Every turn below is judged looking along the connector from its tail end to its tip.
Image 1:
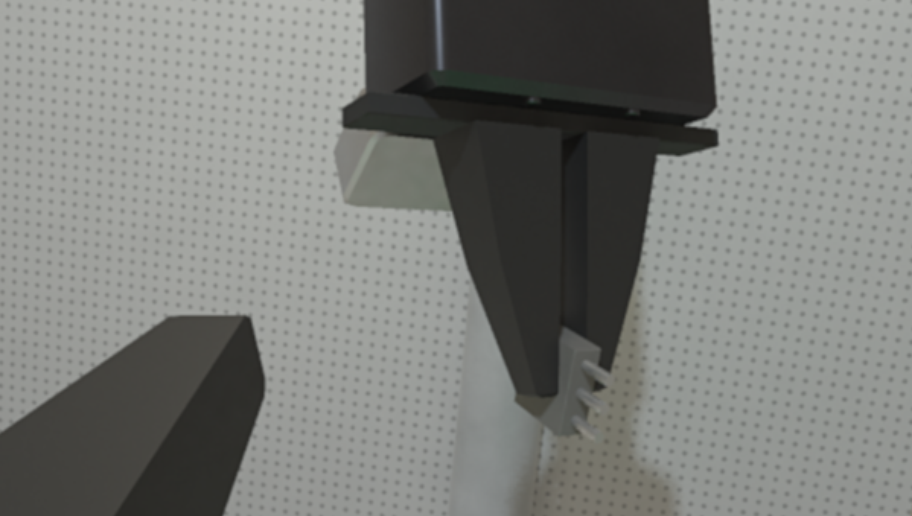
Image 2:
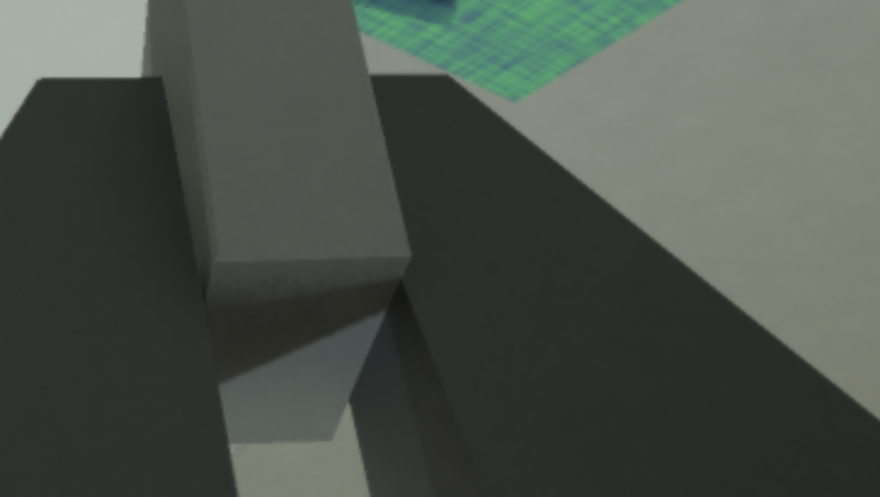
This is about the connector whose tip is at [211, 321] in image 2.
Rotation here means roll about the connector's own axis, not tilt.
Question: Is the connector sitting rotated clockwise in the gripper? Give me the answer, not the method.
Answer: no
